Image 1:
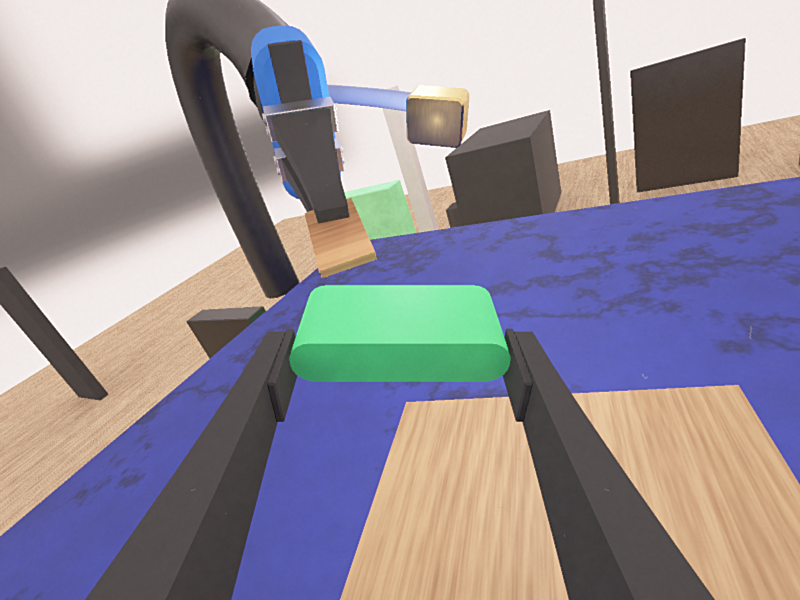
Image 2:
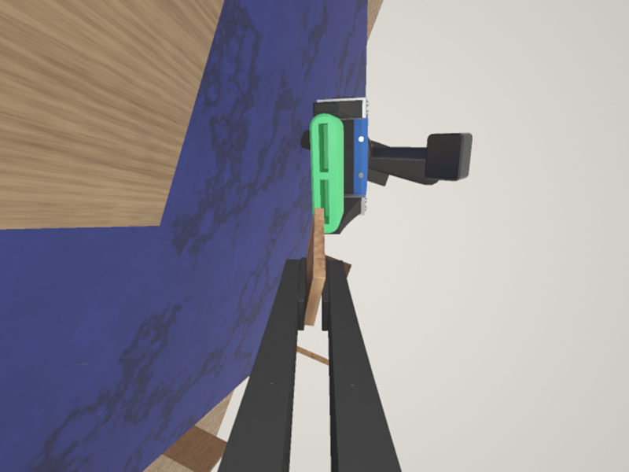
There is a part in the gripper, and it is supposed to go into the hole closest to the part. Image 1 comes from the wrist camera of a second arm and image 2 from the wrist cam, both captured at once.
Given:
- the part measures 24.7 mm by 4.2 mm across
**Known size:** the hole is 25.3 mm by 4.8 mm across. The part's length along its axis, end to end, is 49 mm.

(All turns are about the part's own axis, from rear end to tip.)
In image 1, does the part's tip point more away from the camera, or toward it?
Toward
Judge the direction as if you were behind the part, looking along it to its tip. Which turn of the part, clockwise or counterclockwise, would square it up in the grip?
Counterclockwise
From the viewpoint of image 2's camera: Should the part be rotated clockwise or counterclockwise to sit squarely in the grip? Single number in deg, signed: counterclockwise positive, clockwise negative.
8
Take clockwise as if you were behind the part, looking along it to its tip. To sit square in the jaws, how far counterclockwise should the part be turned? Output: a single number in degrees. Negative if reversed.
8
